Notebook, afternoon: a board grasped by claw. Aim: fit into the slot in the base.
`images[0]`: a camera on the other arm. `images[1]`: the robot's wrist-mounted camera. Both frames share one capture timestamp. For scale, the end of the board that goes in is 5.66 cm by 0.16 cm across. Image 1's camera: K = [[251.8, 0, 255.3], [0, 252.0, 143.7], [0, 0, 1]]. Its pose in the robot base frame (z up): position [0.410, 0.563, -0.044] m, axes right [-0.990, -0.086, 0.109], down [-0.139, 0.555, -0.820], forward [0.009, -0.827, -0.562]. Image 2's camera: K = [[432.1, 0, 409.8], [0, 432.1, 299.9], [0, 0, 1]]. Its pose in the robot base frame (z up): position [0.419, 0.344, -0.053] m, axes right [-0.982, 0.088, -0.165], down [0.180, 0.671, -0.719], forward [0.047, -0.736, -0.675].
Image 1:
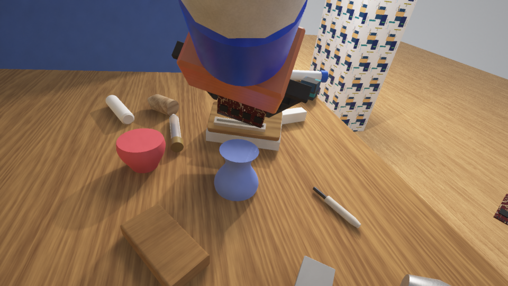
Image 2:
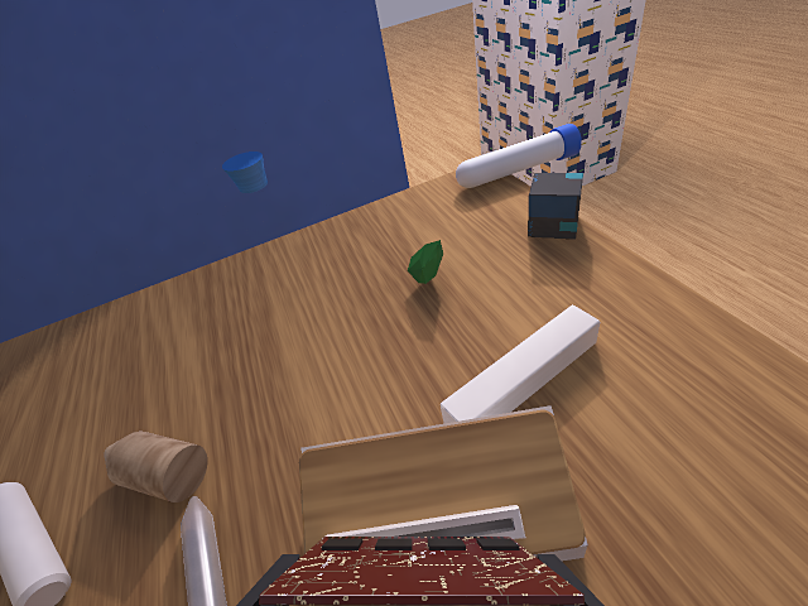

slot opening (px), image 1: (240, 122)
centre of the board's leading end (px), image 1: (239, 120)
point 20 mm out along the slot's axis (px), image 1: (240, 113)
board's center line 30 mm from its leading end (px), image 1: (242, 106)
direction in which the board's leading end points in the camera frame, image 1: [-0.16, 0.45, 0.88]
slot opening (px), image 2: (421, 538)
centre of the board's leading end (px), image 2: (416, 539)
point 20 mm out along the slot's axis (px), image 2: (415, 552)
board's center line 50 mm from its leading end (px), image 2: (420, 583)
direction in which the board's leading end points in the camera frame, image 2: [0.00, 0.35, 0.94]
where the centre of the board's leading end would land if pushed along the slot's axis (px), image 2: (418, 536)
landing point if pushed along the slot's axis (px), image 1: (239, 122)
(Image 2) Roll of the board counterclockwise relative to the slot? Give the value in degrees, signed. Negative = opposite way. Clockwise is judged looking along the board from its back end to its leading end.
-9
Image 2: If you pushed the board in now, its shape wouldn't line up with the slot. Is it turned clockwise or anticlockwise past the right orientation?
It's turned clockwise past it.
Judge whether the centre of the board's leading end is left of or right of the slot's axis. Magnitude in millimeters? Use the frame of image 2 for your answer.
left, 1.1 mm
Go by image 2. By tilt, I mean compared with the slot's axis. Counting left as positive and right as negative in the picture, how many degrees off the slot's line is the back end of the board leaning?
-6°
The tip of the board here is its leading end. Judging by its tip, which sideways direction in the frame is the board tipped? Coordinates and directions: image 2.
Left
